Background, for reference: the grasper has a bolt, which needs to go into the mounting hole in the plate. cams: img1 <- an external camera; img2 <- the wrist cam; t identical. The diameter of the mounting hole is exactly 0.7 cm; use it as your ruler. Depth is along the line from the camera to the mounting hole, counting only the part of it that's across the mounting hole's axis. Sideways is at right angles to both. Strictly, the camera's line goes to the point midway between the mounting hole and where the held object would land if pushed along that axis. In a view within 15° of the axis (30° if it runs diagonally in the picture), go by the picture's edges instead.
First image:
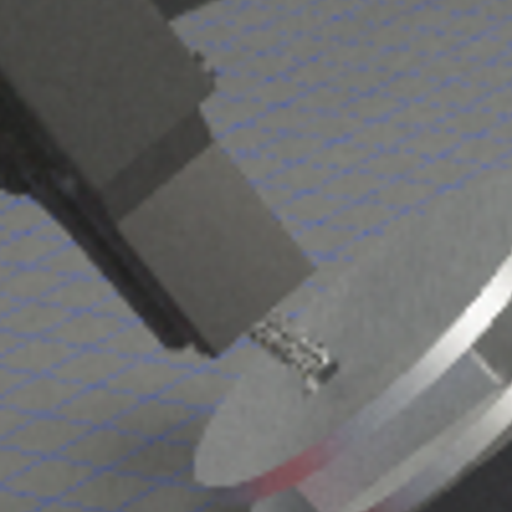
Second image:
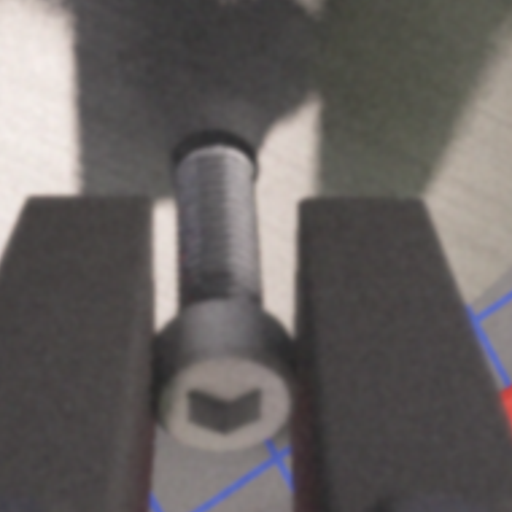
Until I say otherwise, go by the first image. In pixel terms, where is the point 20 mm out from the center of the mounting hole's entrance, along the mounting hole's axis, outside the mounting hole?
(232,282)

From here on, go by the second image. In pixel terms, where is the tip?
(215,176)

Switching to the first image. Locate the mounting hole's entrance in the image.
(320,378)

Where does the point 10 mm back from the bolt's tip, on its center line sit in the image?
(265,324)

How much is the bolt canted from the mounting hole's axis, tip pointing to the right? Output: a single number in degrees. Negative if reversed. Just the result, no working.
7

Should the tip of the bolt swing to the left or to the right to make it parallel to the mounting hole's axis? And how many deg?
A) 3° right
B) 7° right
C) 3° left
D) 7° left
D

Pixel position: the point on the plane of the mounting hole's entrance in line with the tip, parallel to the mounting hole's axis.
(324,375)

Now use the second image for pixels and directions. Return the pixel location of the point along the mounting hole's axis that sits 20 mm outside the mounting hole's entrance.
(213,332)

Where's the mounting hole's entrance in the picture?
(213,169)

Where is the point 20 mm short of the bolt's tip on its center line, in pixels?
(223,374)

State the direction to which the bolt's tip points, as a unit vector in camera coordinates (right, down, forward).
[-0.07, -0.52, 0.85]

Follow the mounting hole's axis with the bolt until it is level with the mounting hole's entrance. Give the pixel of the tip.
(215,162)

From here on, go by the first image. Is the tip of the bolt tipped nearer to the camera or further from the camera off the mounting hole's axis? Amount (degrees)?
further, 3°

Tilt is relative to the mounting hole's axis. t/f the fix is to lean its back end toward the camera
false

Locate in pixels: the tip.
(315,365)
